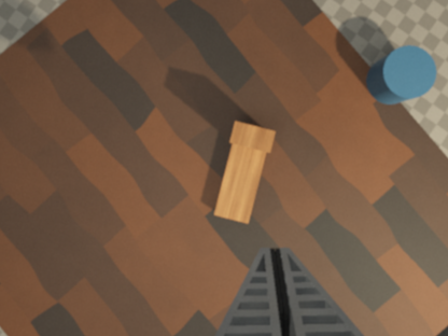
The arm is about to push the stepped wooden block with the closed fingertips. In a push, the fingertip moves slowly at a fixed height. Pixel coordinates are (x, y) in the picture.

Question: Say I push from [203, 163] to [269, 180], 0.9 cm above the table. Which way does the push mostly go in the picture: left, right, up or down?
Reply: right

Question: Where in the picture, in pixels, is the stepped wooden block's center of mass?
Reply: [246, 160]

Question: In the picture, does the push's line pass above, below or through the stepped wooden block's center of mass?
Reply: Below it

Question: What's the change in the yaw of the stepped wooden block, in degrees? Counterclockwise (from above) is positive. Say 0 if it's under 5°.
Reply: 64
